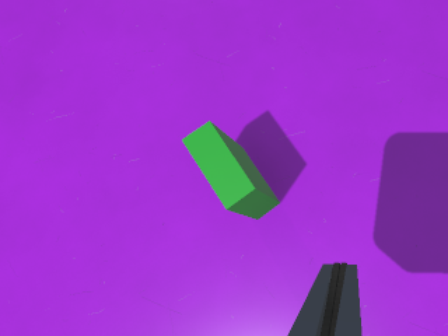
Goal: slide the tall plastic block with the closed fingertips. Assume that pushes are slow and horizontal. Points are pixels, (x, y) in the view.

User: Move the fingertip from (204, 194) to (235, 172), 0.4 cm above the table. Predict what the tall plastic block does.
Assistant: It slides, and turns clockwise by about 25° (seen from above).

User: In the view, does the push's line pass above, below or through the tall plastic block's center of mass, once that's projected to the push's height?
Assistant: Above it

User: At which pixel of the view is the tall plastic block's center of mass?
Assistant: (235, 174)

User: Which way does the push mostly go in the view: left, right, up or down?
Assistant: right
